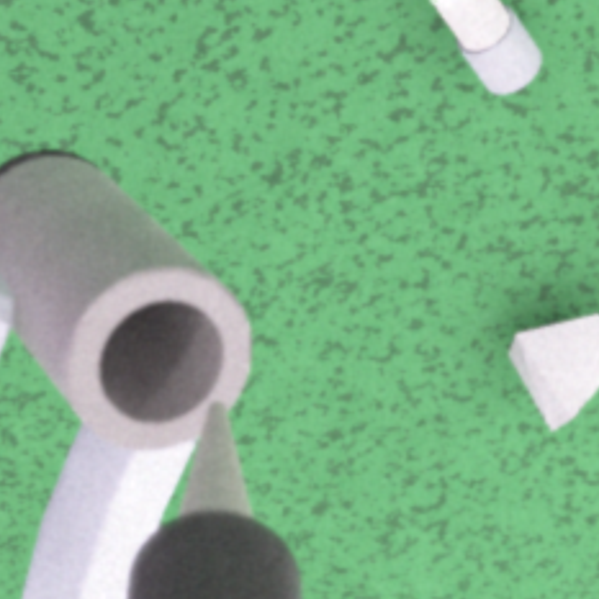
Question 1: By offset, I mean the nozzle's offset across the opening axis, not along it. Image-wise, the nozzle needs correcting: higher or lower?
Higher
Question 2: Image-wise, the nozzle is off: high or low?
Low
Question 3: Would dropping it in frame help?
No
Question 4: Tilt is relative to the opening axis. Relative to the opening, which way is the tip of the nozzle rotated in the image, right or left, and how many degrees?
Right, 21 degrees
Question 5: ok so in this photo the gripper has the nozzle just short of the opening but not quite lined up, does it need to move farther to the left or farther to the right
farther to the left
